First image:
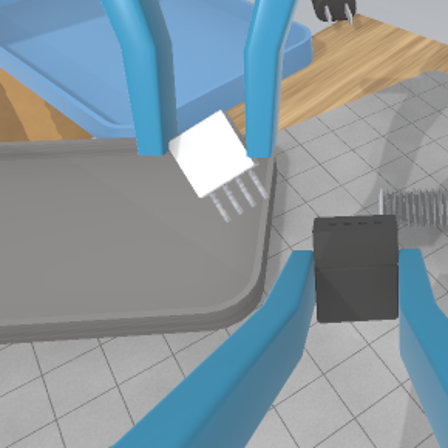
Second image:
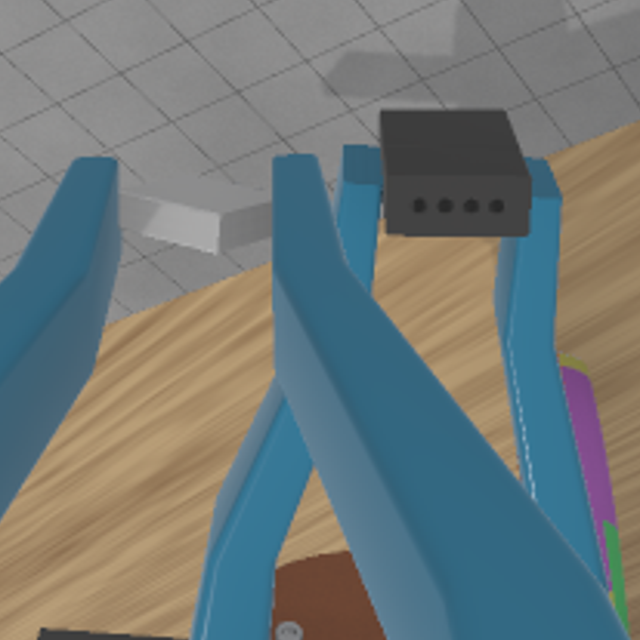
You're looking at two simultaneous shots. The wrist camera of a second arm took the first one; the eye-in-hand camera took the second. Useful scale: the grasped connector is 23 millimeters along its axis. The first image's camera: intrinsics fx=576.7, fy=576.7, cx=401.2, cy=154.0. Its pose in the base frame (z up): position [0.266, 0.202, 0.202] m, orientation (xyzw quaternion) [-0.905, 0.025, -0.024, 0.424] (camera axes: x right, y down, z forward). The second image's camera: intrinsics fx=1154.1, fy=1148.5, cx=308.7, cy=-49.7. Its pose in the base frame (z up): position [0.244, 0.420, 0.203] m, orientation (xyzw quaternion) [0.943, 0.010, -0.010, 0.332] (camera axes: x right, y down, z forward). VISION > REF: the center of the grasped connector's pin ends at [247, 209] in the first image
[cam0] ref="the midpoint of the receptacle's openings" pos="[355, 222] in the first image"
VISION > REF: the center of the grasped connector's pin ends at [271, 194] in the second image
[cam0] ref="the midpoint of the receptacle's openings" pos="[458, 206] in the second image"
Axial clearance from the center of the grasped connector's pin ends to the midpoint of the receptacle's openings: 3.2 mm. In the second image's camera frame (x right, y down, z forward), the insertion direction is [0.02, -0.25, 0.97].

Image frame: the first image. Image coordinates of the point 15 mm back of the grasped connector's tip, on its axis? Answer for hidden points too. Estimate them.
[214, 155]
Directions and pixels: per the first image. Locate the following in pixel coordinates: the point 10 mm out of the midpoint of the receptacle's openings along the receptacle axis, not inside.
[353, 182]
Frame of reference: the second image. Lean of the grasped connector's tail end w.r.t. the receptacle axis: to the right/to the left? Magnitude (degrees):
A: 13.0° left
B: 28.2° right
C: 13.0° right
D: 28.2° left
D
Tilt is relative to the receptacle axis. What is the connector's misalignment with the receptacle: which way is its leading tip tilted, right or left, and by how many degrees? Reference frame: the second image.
Right, 28.2 degrees
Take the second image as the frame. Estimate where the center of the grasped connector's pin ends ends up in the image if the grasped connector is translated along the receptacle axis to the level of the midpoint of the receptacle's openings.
[272, 183]
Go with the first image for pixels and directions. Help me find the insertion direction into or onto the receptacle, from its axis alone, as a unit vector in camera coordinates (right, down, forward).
[0.01, 0.96, 0.27]
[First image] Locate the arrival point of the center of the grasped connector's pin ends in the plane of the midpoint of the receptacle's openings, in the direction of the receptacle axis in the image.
[248, 222]
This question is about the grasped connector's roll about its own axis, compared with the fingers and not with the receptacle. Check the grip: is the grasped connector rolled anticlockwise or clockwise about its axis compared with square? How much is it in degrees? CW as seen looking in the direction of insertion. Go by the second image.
clockwise, 6.9°
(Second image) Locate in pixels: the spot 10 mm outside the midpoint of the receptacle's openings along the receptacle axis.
[466, 243]
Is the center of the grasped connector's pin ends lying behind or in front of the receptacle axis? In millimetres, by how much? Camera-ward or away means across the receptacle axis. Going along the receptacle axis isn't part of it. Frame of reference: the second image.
in front, 5.0 mm
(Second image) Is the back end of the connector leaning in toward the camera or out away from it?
toward
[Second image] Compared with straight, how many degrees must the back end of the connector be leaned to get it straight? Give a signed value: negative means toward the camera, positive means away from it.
+19.8°
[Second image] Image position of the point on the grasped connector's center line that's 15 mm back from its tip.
[204, 210]
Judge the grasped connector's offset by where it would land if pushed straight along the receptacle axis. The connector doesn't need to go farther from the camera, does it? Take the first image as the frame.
No, it doesn't.
